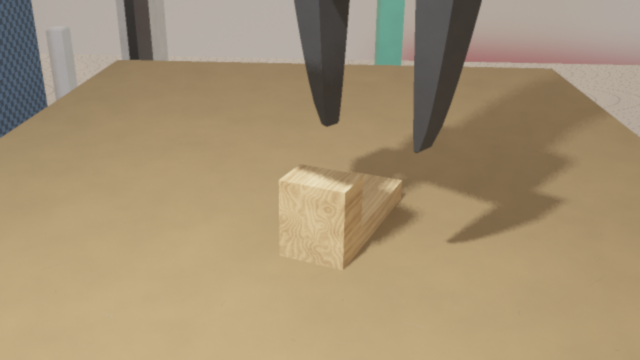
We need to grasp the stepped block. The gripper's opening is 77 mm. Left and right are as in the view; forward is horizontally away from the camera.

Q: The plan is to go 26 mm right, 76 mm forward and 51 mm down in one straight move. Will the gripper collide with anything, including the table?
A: No
